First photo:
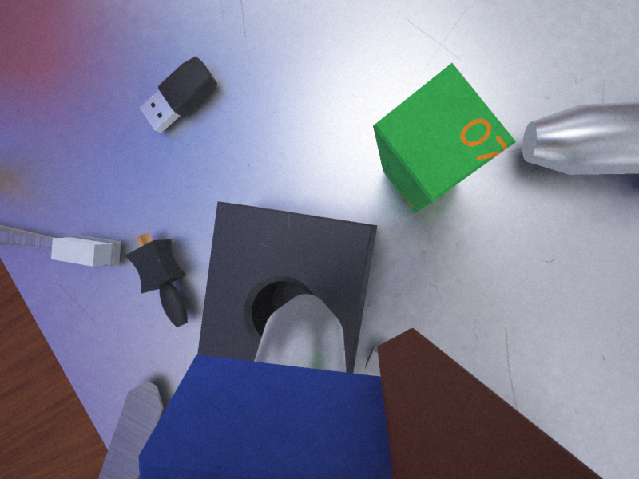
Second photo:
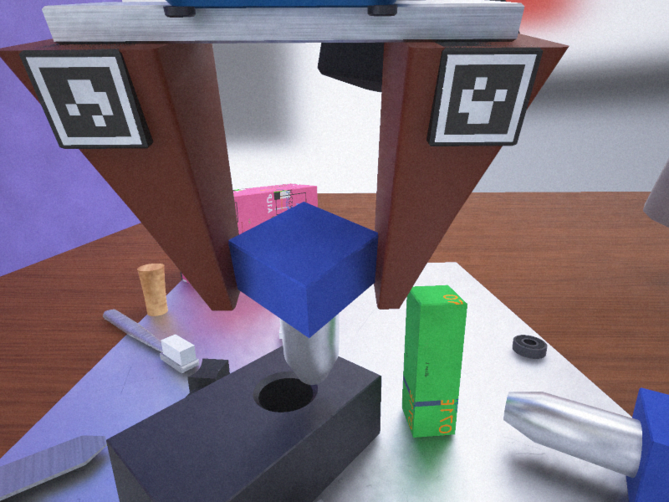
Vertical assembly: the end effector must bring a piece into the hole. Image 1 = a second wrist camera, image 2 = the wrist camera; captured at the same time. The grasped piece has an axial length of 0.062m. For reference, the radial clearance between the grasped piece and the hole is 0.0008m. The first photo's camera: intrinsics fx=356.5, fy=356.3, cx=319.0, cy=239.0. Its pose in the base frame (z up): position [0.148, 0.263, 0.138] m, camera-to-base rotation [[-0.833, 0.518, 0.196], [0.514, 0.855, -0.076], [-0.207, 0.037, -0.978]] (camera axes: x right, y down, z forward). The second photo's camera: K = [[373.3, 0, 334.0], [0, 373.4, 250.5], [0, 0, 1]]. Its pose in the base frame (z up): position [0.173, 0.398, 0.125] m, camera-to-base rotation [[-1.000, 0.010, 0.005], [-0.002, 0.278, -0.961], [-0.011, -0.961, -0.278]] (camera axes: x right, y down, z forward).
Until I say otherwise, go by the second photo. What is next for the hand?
Tilt the piece's back end 19° farther from the camera, pivoting on its leading end. Move the piece 1.09 cm left and 0.36 cm farther from the camera. Then slide it straight in.
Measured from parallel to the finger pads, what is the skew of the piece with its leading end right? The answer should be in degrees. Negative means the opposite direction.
0
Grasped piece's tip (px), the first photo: (306, 312)
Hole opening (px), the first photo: (281, 316)
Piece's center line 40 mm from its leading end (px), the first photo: (293, 426)
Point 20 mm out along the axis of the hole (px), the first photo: (257, 334)
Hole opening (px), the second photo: (285, 390)
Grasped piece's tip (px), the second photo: (312, 371)
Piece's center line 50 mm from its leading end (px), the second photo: (306, 269)
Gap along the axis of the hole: 1.00 cm
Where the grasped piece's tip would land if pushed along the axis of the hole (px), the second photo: (313, 393)
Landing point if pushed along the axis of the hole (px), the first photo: (314, 305)
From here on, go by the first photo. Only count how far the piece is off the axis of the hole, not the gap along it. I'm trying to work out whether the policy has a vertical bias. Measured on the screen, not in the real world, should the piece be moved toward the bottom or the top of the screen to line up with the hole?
Bottom
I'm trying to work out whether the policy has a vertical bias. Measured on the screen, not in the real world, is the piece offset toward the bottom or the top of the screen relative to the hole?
Top
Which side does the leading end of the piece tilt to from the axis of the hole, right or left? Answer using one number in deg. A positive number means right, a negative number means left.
-10
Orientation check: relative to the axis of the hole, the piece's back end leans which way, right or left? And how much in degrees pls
Right, 10°
